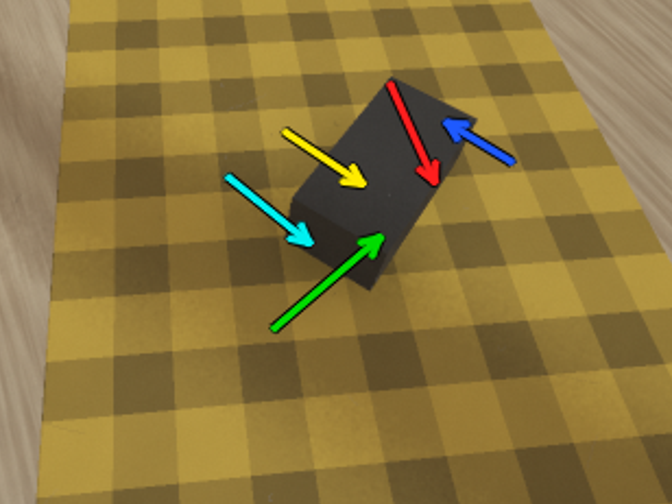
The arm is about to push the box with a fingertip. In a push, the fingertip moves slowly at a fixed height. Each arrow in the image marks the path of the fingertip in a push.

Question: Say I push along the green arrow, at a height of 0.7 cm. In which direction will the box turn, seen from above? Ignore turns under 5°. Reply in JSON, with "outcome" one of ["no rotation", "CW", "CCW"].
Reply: {"outcome": "CCW"}
